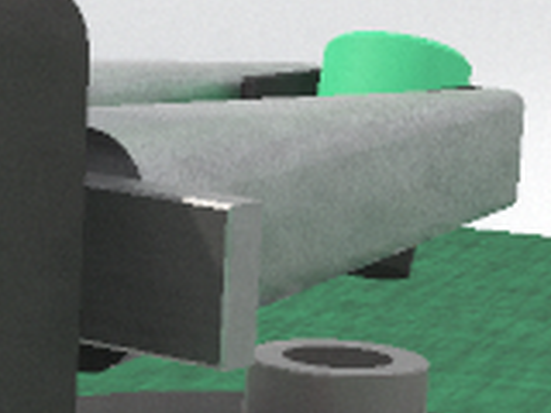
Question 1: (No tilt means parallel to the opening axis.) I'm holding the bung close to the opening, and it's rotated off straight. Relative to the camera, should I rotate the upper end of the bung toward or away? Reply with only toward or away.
toward
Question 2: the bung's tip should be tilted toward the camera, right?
no
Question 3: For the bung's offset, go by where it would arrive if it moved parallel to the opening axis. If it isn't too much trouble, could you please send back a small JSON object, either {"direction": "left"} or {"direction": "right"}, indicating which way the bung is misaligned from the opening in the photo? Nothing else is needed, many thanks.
{"direction": "right"}
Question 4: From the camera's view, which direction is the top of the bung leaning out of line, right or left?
Right
